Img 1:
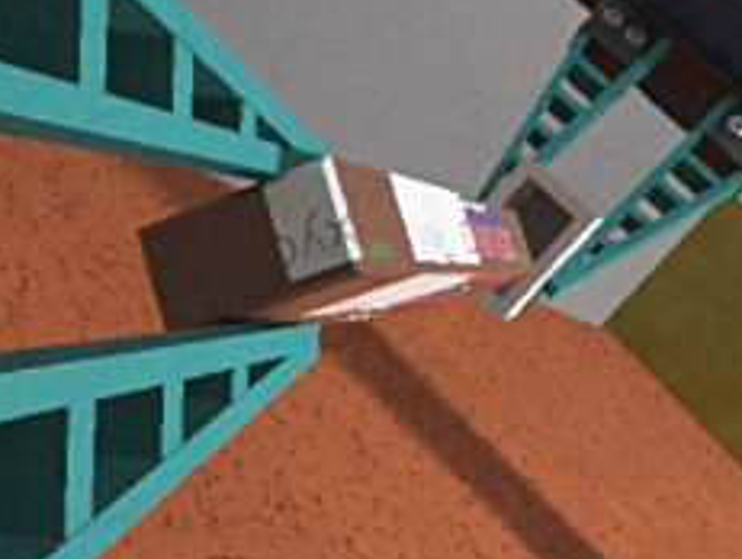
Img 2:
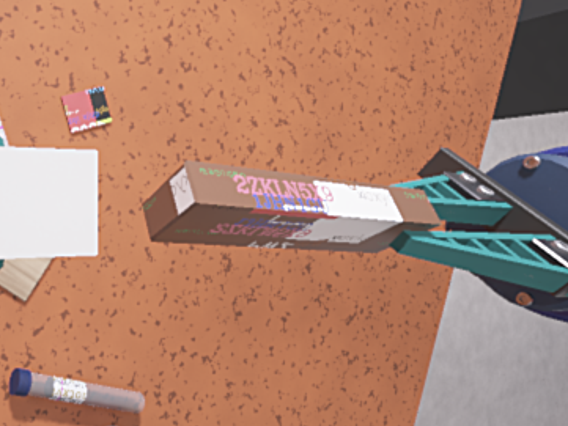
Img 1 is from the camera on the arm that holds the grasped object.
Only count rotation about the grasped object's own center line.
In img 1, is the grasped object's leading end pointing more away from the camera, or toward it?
away

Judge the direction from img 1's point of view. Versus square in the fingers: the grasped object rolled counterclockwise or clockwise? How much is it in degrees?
counterclockwise, 20°

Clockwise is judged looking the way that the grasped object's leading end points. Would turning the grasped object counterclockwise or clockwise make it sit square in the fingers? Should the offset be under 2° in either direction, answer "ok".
clockwise

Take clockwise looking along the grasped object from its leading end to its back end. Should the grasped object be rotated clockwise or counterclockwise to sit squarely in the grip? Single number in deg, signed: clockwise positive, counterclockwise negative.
-20

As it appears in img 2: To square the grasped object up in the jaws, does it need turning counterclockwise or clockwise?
counterclockwise
